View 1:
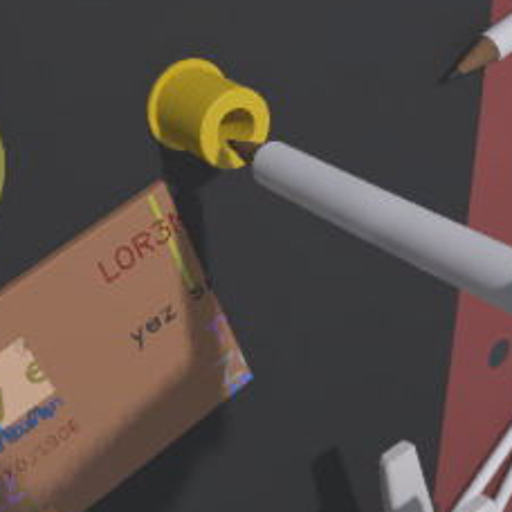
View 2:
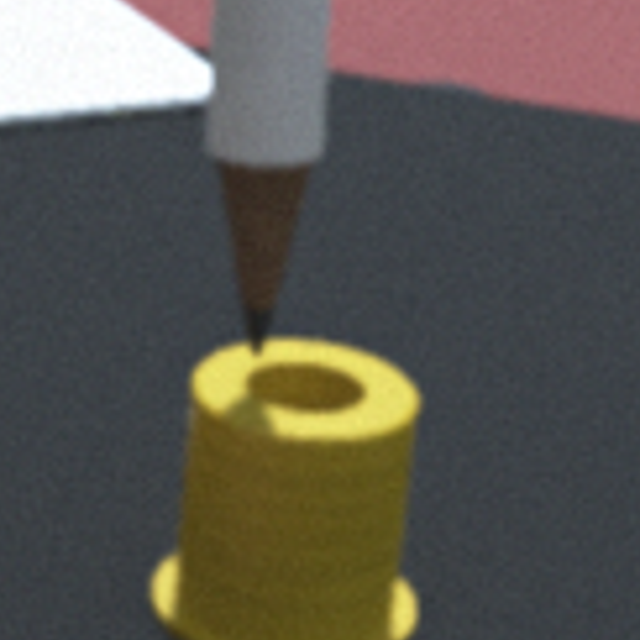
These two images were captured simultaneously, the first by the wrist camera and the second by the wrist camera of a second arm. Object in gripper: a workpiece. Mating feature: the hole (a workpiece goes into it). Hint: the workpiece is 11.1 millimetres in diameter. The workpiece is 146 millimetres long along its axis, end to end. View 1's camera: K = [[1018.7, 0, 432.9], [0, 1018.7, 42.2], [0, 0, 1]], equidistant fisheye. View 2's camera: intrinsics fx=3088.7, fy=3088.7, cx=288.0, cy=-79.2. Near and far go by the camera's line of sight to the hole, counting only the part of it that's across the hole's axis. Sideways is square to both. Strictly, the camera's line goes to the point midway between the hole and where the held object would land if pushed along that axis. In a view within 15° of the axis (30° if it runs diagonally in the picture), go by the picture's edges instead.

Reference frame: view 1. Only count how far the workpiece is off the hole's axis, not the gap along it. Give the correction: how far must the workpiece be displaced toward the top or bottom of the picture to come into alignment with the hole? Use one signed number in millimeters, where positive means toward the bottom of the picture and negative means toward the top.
-4 mm

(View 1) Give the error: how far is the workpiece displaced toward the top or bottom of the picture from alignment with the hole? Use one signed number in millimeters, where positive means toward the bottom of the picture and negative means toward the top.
+4 mm

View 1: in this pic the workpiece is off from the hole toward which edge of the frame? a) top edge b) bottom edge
b

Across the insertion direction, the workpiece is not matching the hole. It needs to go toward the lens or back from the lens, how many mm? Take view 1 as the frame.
Back from the lens, 3 mm.

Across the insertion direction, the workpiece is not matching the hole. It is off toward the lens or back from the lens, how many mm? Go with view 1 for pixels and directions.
Toward the lens, 3 mm.

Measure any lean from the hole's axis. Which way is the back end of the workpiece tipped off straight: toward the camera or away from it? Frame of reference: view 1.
The back end is tipped toward the camera.
